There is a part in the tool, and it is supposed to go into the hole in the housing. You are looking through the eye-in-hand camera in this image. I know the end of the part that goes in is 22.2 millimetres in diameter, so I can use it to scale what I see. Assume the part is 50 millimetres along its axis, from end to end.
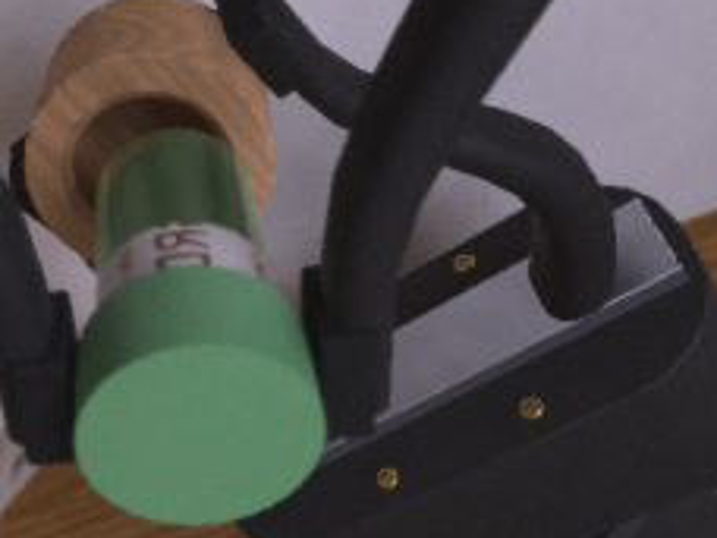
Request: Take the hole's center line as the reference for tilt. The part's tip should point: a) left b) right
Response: b
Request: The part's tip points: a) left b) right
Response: a
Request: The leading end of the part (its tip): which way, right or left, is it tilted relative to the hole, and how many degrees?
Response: Left, 5°
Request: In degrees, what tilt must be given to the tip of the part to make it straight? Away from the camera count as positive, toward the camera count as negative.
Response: +2°
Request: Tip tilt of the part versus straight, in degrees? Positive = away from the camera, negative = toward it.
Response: -2°
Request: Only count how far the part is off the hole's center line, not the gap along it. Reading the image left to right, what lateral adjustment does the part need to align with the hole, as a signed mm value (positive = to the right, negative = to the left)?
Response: -4.0 mm
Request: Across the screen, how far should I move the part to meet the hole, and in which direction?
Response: 4.0 mm to the left
